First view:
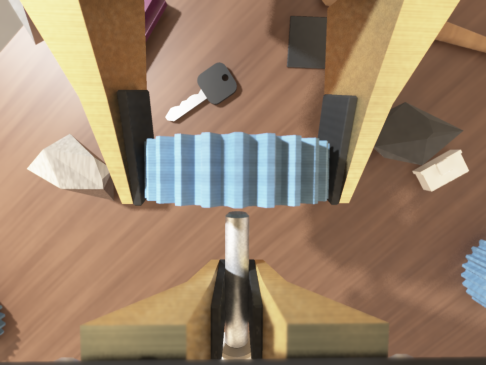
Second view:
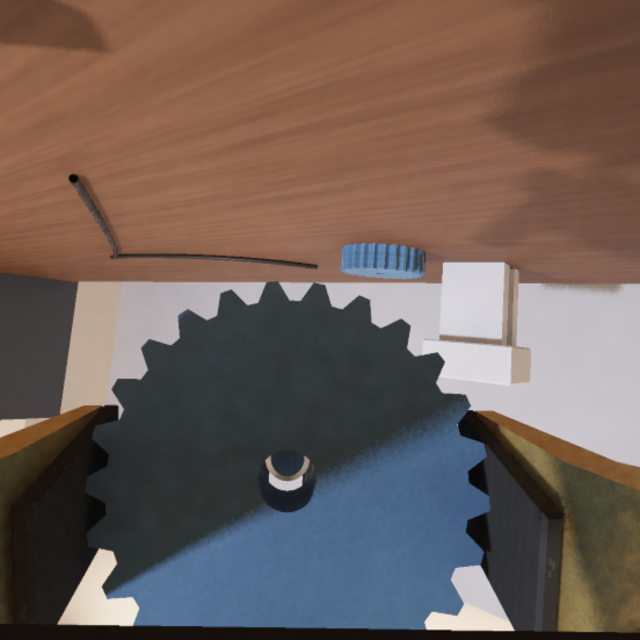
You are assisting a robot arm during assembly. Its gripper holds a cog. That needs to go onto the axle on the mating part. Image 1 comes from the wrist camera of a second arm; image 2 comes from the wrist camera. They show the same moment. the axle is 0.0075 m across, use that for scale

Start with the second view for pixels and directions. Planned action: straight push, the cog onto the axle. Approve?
Yes. It's lined up and straight, so push it straight on.
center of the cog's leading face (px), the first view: (237, 195)
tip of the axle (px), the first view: (237, 212)
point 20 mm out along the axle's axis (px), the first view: (237, 147)
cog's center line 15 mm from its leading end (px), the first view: (237, 146)
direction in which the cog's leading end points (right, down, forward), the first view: [-0.01, 1.00, 0.05]
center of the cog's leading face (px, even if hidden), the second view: (287, 464)
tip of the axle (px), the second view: (287, 458)
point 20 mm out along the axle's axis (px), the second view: (287, 480)
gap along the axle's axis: 6 mm
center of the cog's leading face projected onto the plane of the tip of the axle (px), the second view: (287, 459)
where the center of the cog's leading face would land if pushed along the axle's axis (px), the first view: (237, 212)
